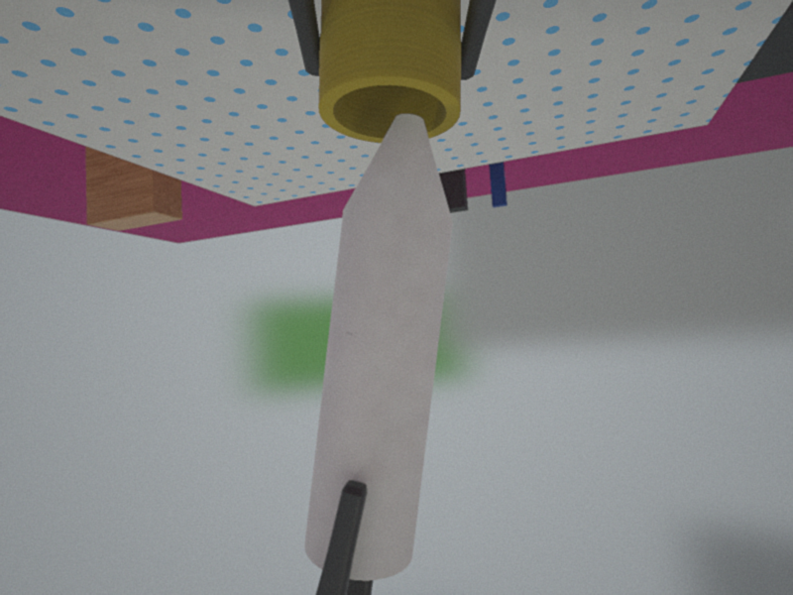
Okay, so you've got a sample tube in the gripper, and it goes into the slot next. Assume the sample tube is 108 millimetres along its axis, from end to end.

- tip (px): (409, 119)
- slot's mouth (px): (389, 114)
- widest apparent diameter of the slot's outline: 114 px
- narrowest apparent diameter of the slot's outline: 53 px
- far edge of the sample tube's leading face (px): (409, 123)
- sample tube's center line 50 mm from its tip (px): (385, 320)
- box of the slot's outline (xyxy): [332, 85, 446, 138]
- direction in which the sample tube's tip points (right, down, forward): [0.12, -0.99, -0.02]
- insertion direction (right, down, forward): [0.01, -1.00, 0.09]
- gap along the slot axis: 1.7 mm
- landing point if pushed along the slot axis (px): (409, 112)
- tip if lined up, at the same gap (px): (389, 121)
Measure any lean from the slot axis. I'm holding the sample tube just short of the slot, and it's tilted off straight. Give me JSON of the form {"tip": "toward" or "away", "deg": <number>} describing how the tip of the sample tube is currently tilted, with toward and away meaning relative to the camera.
{"tip": "toward", "deg": 6.3}
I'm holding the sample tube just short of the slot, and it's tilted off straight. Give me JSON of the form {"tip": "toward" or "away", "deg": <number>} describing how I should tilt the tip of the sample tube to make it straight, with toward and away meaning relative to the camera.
{"tip": "away", "deg": 6.3}
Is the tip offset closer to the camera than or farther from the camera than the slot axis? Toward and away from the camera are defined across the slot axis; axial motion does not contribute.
closer
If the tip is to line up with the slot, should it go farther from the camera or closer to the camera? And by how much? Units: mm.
farther, 1.4 mm
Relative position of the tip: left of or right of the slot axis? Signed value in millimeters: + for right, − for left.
5.0
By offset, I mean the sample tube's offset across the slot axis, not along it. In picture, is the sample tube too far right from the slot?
Yes
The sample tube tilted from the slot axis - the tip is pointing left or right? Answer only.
right
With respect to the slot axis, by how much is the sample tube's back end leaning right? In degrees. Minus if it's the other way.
-6.0
